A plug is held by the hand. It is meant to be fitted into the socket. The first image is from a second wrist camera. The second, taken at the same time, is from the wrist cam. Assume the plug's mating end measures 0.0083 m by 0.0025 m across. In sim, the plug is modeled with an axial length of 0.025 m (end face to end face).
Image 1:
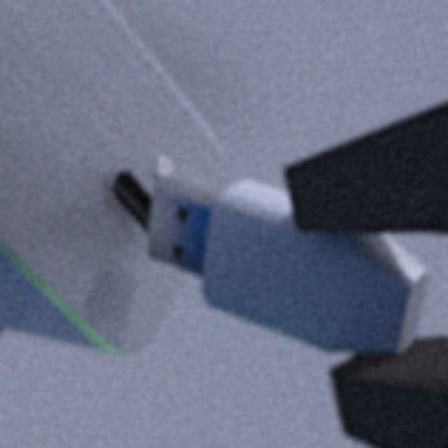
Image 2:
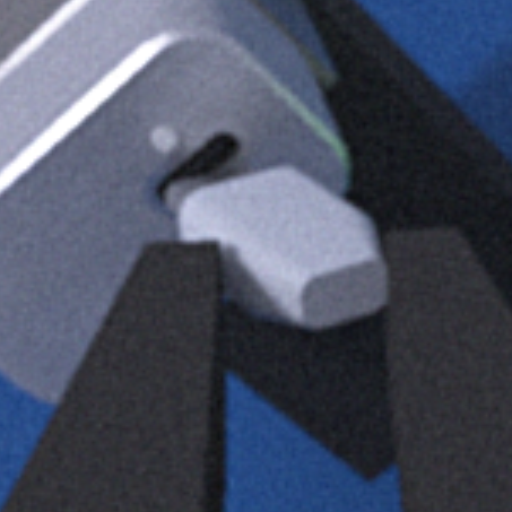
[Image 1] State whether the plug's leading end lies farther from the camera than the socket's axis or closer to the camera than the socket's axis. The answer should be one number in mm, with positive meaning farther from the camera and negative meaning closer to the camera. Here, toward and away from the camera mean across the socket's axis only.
0
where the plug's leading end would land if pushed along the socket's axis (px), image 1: (136,214)
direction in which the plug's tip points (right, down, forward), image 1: [-0.83, -0.33, 0.46]

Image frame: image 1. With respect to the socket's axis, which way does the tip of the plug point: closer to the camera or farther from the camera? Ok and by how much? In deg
closer, 14°

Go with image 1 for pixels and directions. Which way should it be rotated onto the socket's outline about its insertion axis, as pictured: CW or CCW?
CCW

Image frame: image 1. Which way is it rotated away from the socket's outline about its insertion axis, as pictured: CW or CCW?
CW
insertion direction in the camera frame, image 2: [-0.20, -0.41, 0.89]
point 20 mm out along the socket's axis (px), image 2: (231,297)
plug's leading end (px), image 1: (156,216)
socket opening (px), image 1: (140,205)
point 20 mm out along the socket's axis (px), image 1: (323,227)
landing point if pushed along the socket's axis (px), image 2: (206,173)
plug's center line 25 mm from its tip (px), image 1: (413,312)
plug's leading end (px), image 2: (209,187)
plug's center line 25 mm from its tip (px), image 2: (345,293)

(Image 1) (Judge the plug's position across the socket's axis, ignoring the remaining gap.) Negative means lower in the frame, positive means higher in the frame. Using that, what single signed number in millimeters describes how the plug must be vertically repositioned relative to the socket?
+1 mm

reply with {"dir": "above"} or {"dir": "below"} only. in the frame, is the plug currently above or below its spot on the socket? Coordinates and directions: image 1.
{"dir": "below"}
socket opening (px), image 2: (198,168)

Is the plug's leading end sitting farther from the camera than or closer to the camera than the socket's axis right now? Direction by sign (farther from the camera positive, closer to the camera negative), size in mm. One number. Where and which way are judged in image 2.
1

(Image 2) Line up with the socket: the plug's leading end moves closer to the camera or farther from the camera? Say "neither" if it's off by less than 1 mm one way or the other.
neither

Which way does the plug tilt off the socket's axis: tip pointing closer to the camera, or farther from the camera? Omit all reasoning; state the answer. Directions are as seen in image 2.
farther

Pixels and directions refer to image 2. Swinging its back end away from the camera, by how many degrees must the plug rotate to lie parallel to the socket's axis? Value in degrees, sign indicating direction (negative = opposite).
7
